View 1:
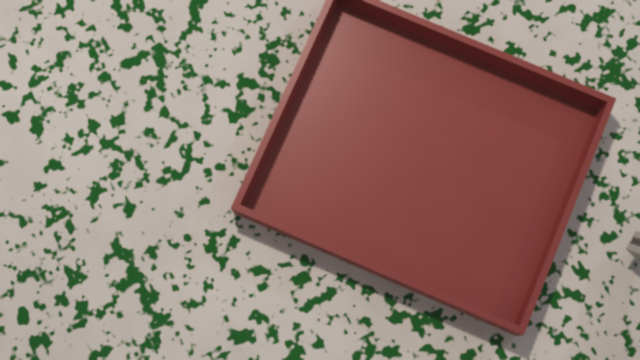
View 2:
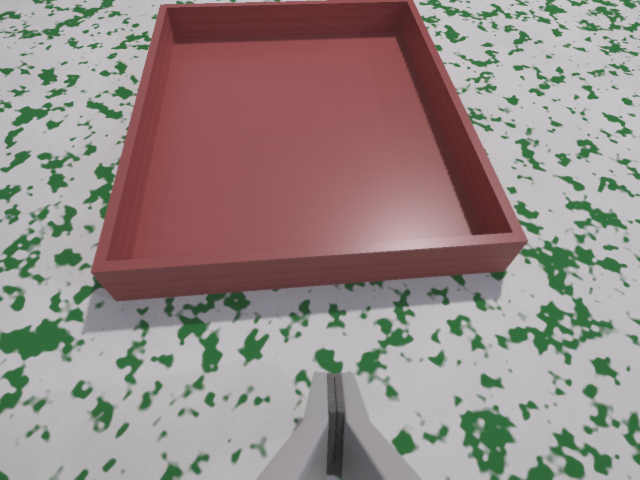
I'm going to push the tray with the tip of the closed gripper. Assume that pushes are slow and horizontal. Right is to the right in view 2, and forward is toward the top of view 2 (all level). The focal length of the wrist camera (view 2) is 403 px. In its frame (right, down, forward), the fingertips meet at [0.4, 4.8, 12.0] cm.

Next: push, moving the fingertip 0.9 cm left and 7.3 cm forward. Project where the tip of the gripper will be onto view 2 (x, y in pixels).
[308, 209]

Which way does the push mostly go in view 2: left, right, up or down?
up

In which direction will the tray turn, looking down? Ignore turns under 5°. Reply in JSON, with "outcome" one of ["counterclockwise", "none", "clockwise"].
{"outcome": "none"}
